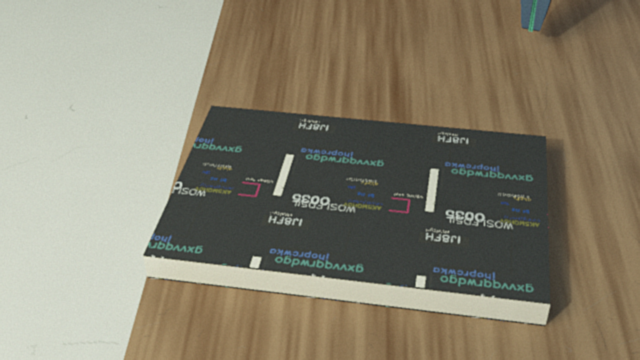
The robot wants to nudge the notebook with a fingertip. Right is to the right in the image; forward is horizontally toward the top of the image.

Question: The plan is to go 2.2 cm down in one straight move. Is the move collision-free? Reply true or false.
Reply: false
